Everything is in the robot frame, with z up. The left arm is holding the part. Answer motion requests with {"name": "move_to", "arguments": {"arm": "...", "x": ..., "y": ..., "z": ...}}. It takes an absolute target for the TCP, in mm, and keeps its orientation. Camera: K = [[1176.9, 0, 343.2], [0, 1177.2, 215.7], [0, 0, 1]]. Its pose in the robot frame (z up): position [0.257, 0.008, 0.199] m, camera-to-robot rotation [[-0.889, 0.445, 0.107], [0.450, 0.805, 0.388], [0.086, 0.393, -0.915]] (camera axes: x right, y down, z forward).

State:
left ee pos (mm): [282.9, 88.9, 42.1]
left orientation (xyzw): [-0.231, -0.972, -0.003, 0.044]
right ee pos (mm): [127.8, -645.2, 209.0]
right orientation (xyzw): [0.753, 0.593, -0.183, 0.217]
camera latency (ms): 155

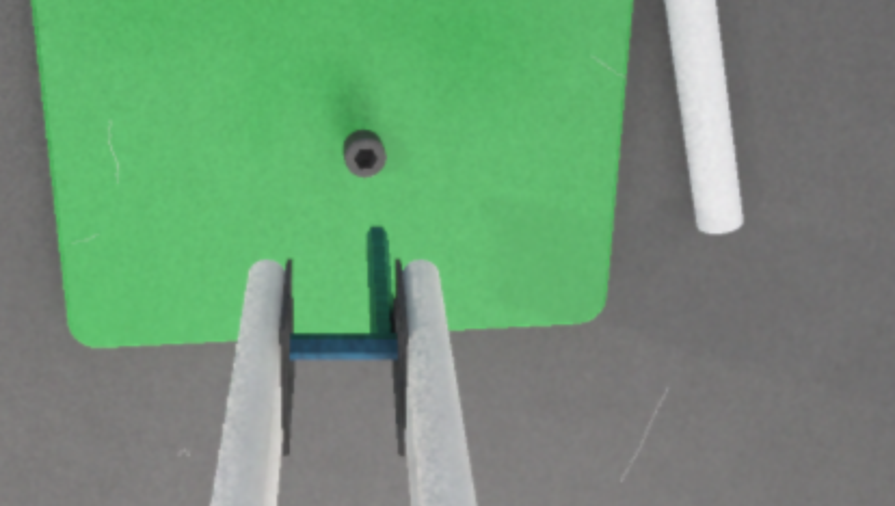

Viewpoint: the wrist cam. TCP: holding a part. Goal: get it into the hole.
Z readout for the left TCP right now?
42.1 mm
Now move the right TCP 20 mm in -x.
{"name": "move_to", "arguments": {"arm": "right", "x": 107.8, "y": -645.2, "z": 209.0}}
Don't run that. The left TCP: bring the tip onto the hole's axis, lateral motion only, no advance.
{"name": "move_to", "arguments": {"arm": "left", "x": 280.1, "y": 83.9, "z": 42.1}}
